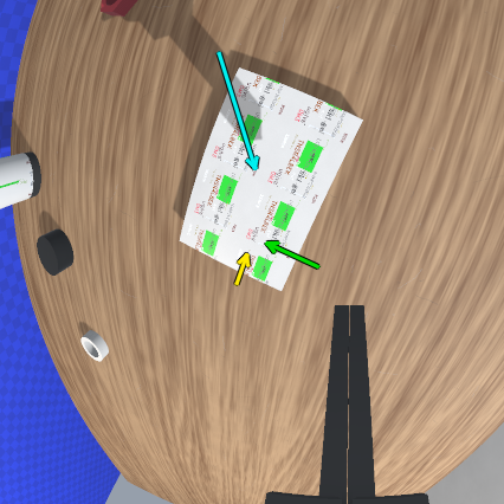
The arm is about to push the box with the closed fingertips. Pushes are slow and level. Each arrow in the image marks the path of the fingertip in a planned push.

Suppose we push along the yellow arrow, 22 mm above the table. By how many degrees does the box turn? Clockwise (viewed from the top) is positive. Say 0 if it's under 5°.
0
